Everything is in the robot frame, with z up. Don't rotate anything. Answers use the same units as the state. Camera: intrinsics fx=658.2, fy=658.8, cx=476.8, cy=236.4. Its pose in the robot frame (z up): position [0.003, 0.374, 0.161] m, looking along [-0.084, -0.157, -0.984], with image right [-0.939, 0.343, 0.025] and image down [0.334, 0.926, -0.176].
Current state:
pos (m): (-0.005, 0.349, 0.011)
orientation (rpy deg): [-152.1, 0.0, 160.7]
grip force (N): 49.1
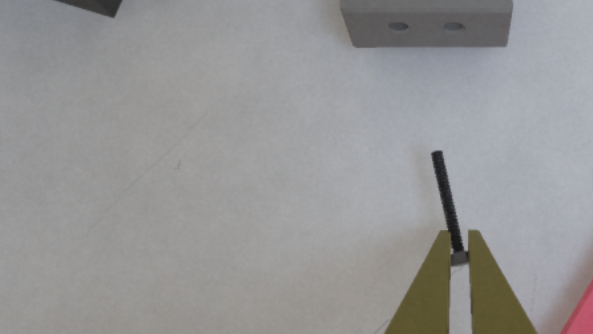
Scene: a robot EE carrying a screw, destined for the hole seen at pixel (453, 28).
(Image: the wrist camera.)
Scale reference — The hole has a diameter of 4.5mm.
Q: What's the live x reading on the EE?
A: -0.005 m

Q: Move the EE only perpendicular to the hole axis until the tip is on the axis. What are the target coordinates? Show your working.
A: Now at (-0.005, 0.349, 0.011)
Move by (-0.004, 0.001, 0.004)
x: -0.005 - 0.004 = -0.009
y: 0.349 + 0.001 = 0.350
z: 0.011 + 0.004 = 0.015
So: (-0.009, 0.350, 0.015)

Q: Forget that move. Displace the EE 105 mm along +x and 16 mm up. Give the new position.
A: (0.100, 0.349, 0.027)
